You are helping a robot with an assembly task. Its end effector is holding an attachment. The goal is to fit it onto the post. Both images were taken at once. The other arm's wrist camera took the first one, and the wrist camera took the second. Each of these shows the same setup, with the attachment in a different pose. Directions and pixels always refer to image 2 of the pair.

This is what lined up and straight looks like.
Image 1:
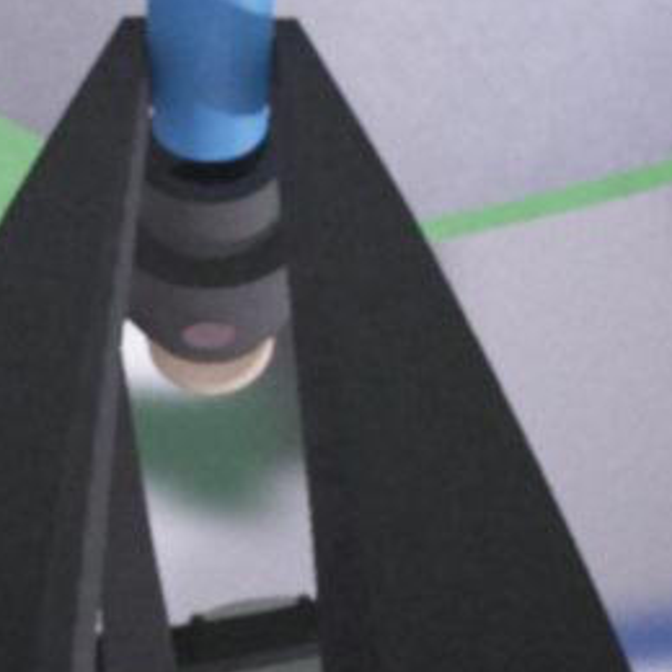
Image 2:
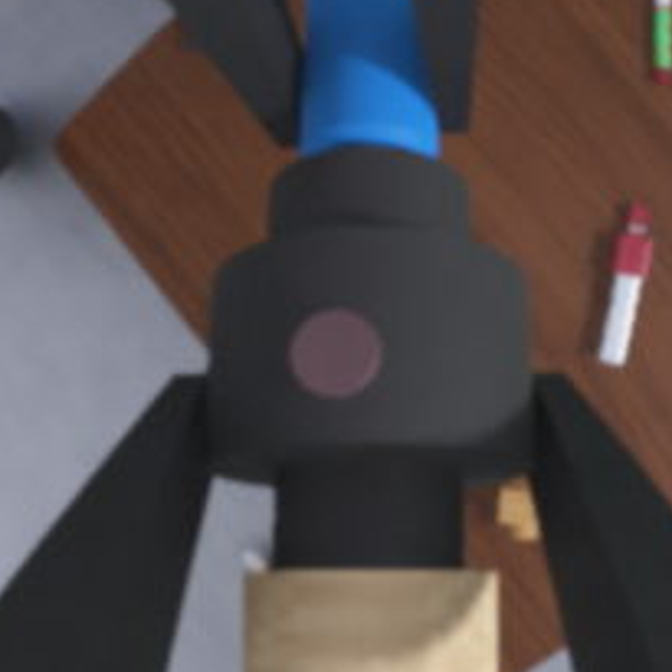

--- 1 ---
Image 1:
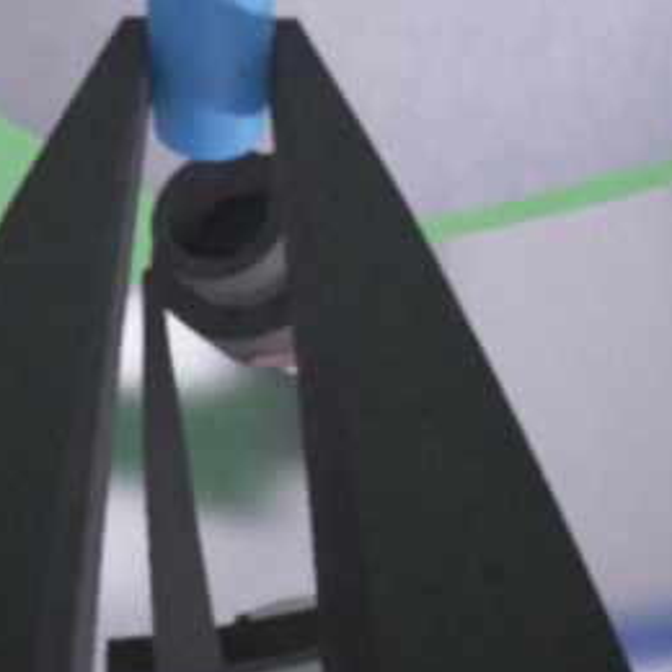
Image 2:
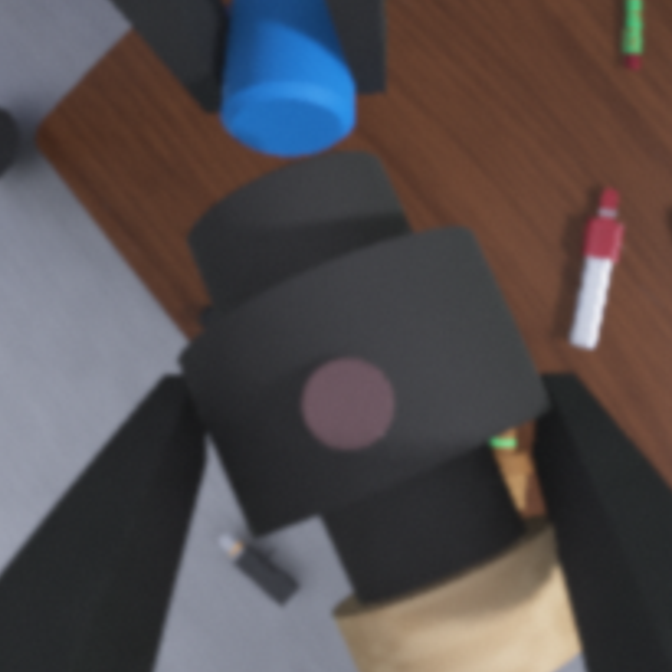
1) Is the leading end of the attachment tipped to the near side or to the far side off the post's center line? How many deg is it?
6.9° to the near side
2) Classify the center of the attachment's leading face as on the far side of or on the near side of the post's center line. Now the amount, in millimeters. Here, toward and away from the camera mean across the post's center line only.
6.9 mm to the near side
